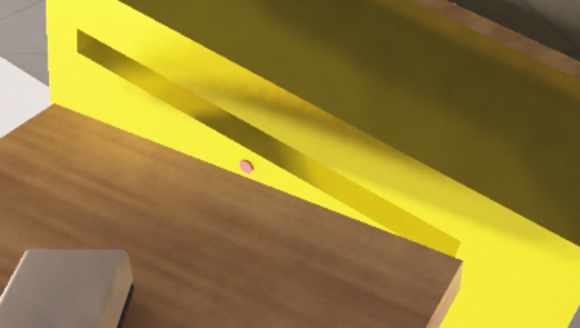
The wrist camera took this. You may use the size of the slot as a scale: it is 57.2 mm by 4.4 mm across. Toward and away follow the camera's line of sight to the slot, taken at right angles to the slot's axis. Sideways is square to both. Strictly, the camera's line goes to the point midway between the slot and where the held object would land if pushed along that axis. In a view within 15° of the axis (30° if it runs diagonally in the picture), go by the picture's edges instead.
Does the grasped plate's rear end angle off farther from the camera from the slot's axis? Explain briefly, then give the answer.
Leading end at (236, 184)
10 mm back along its center line: (181, 239)
If it were straight, that would be at (180, 243)
The difference has a component of 2.8 px closer to the camera
At about 4.95 px/mm, that's 2.8 / 4.95 = 0.6 mm
Its rear end leans asin(0.6 / 10) = 3° that way, so its leading end points farther from the camera
Final answer: no
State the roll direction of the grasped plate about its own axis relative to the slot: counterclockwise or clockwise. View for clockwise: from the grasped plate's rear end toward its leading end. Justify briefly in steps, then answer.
Across its leading end, its midline runs from (57, 114) to (462, 273)
Matched to the slot, that would run from (54, 77) to (453, 312)
So it's rolled about 12° counterclockwise
Final answer: counterclockwise
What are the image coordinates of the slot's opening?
(251, 138)
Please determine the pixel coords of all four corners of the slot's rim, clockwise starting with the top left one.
(76, 27), (461, 241), (451, 265), (77, 52)
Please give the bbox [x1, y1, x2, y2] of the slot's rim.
[76, 27, 461, 265]
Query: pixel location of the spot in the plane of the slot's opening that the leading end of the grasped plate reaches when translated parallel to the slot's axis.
(270, 149)
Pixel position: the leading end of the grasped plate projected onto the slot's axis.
(216, 172)
